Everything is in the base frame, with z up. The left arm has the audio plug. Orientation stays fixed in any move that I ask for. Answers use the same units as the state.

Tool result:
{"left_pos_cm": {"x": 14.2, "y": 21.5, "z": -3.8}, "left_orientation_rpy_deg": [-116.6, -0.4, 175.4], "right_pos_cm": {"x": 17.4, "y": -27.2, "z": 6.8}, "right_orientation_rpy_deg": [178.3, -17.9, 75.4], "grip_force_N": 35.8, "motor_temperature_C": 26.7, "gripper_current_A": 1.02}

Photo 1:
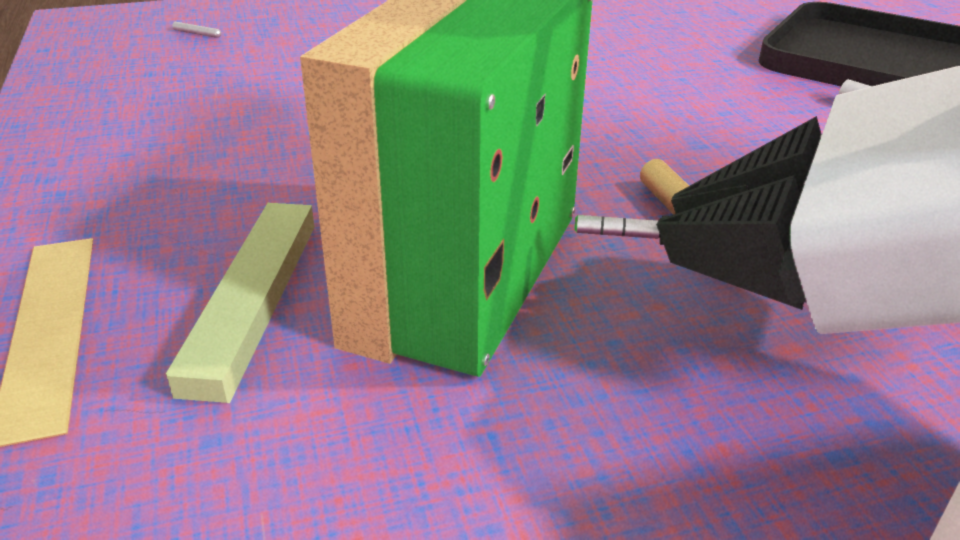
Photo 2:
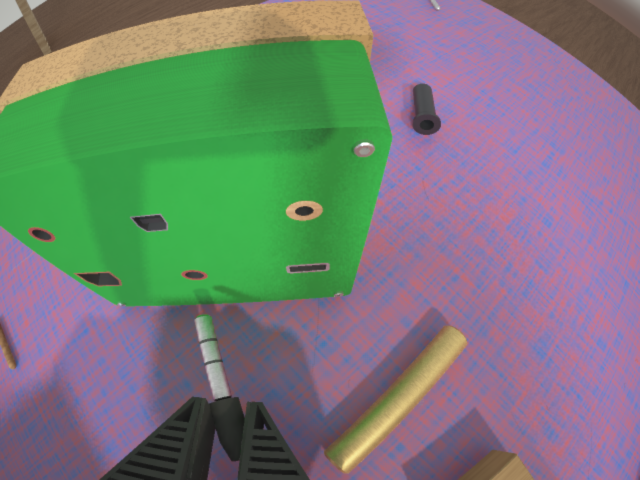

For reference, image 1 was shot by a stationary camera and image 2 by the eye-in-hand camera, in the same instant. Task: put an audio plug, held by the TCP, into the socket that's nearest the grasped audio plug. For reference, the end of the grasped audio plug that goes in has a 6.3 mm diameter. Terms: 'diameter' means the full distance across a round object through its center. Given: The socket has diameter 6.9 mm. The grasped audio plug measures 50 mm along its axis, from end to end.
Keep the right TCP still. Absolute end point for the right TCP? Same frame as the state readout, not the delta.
{"x": 17.4, "y": -27.2, "z": 6.8}
